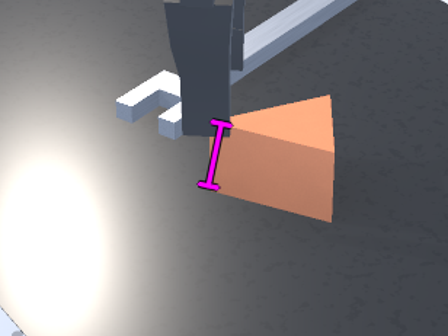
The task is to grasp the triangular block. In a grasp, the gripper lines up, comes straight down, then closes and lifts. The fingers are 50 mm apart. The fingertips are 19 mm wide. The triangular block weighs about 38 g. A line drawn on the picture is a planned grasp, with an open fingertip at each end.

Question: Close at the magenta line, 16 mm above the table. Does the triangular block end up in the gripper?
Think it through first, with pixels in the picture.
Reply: Open fingertips: [208, 185] and [221, 123]
Way in: clear.
The fingers overlap it by 19 mm from their tips.
Width at the pads: 9 mm
Once gripped, the pads press on it about 25° from head-on.
Weight: about 38 g
Center of mass: [290, 157], 28 mm horizontally from the middle of where it's gripped
The pads can hold that.
Answer: Yes
